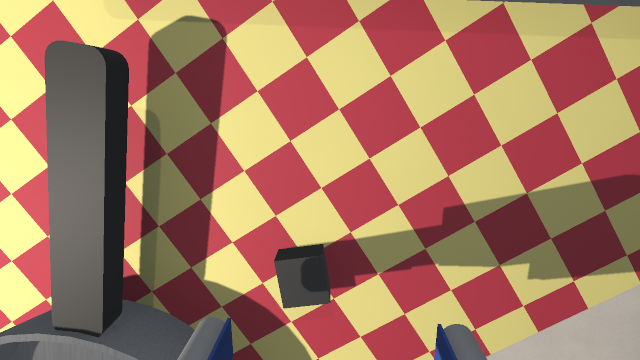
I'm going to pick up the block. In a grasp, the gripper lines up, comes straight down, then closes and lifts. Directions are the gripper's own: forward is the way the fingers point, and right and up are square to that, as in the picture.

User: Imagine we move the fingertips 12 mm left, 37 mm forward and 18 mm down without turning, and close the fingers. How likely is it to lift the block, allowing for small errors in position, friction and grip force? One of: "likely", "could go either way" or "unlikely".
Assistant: unlikely

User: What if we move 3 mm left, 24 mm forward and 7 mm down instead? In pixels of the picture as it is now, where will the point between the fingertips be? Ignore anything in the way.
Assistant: (326, 316)

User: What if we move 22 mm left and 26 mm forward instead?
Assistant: (285, 298)

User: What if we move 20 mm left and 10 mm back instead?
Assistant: (275, 358)

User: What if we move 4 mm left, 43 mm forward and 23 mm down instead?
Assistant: (325, 320)
